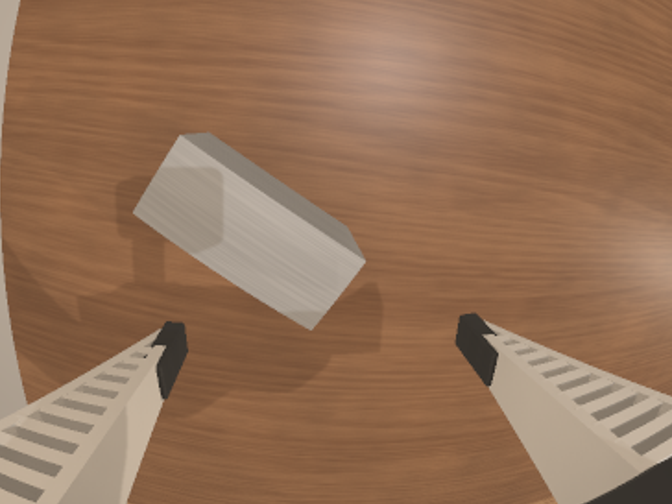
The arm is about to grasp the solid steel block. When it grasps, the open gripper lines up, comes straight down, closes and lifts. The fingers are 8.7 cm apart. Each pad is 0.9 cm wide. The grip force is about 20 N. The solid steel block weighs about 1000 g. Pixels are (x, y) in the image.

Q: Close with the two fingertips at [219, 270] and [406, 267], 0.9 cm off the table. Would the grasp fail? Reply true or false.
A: true
